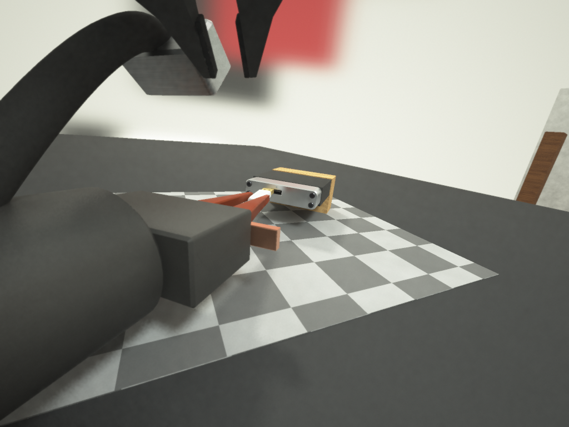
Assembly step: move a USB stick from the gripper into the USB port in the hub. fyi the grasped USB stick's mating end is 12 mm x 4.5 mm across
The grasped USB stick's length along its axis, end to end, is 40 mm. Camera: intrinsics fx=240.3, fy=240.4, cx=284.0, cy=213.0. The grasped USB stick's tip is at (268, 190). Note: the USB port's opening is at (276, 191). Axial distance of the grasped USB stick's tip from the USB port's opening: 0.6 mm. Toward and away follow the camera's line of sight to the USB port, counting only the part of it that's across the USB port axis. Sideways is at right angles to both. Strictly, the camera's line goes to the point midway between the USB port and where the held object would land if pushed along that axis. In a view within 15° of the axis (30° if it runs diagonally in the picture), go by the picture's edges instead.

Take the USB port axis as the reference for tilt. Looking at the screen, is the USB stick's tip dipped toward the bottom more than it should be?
No
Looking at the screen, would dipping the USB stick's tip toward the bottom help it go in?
Yes
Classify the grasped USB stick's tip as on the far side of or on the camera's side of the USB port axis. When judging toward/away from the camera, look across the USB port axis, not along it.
far side
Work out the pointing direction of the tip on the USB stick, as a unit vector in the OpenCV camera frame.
[0.31, -0.37, 0.88]
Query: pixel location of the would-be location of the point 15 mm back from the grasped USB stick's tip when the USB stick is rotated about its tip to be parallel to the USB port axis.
(263, 192)
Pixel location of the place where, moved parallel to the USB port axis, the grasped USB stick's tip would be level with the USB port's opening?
(269, 190)
